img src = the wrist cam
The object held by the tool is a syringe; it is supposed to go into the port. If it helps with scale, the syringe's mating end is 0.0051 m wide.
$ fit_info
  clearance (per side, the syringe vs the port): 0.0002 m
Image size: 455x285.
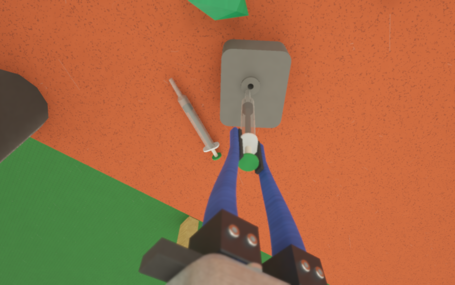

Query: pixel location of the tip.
(247, 91)
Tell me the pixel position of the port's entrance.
(250, 86)
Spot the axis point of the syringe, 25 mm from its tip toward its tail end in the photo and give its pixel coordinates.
(247, 103)
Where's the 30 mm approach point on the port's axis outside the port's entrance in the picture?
(252, 101)
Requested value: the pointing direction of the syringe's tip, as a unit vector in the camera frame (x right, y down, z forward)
[0.05, -0.54, 0.84]
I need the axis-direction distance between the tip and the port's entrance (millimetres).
0.9
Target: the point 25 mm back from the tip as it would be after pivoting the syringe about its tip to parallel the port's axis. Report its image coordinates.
(248, 104)
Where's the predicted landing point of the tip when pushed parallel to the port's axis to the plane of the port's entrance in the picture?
(247, 91)
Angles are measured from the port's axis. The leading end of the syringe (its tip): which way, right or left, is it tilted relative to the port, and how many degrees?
Right, 2°
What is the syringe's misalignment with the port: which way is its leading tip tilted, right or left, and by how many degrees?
Right, 2 degrees
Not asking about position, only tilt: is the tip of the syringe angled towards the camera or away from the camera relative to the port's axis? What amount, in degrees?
2° away
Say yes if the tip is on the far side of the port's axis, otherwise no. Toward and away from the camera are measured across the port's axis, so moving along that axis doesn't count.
yes
